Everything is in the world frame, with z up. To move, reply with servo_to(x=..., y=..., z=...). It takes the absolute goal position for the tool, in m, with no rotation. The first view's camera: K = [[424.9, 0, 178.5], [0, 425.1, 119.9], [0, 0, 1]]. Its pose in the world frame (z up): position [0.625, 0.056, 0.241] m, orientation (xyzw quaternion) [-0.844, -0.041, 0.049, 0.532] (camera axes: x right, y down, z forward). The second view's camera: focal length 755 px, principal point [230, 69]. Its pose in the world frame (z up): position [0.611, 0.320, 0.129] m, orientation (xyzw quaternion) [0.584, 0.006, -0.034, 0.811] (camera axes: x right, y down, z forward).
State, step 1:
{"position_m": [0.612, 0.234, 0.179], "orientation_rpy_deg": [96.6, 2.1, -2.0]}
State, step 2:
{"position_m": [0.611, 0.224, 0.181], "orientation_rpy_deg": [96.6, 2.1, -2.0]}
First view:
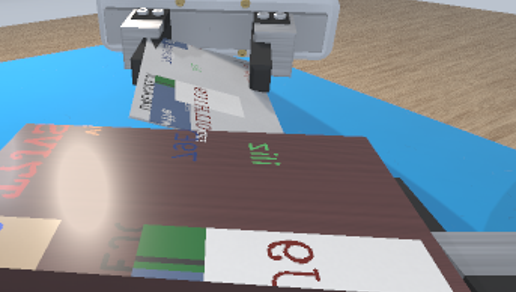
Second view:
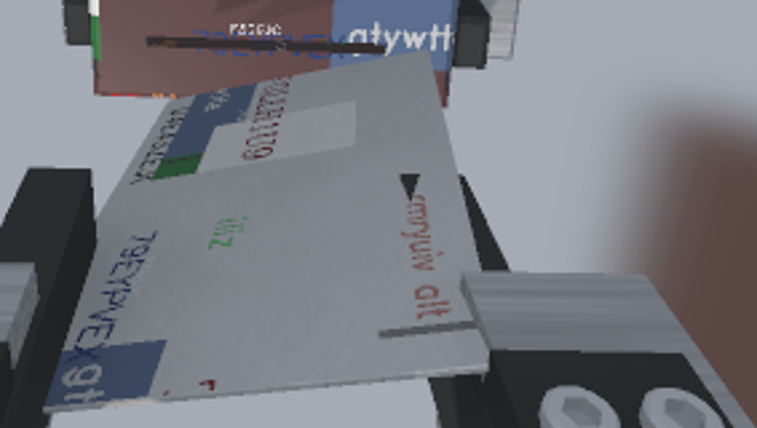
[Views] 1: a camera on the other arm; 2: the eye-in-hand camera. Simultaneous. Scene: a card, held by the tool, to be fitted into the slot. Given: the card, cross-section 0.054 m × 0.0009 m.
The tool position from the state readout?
[0.611, 0.224, 0.181]
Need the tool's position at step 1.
[0.612, 0.234, 0.179]
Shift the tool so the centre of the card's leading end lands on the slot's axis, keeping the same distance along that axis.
servo_to(x=0.604, y=0.224, z=0.181)
